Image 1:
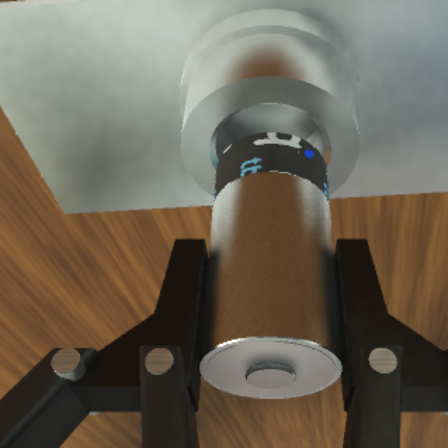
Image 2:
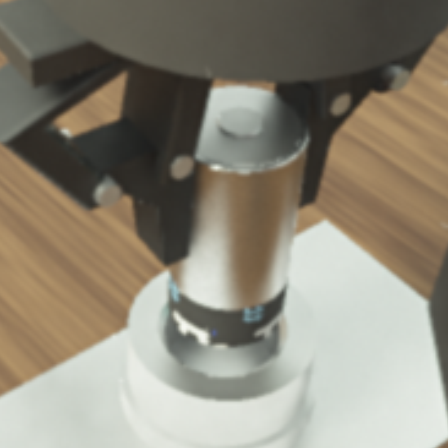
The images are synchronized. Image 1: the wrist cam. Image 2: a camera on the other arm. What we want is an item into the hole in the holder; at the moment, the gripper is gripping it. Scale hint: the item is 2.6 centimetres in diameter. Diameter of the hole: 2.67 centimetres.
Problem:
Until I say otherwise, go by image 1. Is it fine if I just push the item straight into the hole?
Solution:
Yes. It's lined up and straight, so guide it straight in.
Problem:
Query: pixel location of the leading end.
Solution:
(271, 174)
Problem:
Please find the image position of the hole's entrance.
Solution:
(270, 153)
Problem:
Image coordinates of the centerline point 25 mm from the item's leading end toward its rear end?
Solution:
(271, 260)
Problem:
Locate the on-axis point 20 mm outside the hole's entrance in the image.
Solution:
(270, 215)
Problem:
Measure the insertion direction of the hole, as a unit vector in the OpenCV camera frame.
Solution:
[0.00, -0.81, 0.59]
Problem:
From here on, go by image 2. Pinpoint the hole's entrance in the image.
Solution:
(222, 326)
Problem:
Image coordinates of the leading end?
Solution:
(225, 304)
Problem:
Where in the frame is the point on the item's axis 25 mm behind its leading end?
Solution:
(232, 222)
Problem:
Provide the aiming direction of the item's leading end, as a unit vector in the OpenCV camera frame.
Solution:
[-0.01, 0.69, 0.72]
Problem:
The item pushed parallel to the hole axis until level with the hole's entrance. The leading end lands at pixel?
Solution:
(223, 325)
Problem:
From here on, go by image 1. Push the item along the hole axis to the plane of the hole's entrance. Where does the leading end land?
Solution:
(271, 153)
